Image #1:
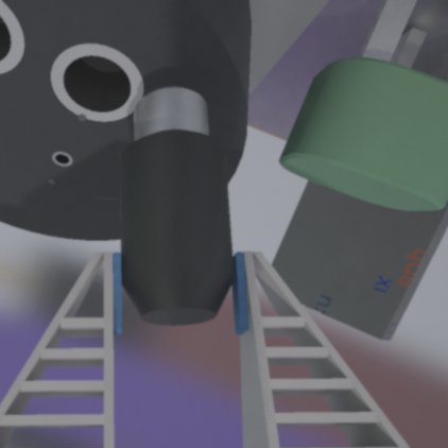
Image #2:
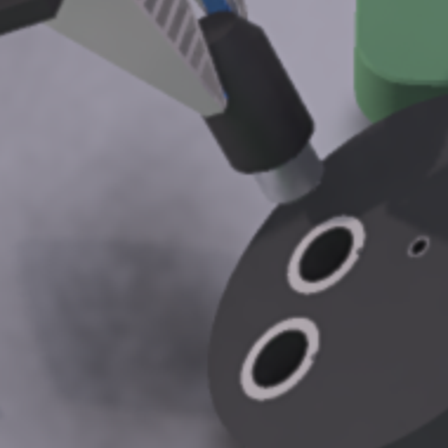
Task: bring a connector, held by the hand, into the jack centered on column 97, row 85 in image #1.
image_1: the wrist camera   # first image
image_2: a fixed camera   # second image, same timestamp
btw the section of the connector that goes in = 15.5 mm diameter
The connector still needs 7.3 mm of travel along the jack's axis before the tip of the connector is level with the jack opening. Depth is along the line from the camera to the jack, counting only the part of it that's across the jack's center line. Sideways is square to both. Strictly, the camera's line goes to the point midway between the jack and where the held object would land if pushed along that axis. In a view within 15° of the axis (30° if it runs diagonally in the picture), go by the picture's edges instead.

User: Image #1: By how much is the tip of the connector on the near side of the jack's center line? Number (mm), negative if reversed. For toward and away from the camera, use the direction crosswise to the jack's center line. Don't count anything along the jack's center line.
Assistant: 5.9

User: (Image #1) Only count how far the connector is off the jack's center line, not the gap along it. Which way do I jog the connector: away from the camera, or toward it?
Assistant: away

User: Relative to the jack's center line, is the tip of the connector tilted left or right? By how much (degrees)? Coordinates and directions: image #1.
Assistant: Left, 10°

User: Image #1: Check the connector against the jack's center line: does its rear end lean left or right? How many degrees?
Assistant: Right, 10°

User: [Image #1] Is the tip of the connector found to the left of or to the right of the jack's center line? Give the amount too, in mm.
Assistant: Right, 16.5 mm

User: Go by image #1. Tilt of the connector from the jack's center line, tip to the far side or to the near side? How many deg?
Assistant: Near side, 9°

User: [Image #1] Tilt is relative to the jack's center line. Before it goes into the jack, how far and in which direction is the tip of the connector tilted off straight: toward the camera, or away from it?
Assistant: 9° toward the camera
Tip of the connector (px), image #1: [169, 102]
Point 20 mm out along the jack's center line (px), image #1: [82, 152]
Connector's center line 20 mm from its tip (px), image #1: [173, 187]
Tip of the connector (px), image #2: [297, 188]
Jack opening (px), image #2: [325, 254]
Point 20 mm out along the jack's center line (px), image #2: [273, 202]
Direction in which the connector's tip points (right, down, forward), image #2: [0.43, 0.77, 0.47]
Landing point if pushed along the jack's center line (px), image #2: [316, 206]
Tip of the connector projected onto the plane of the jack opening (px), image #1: [173, 78]
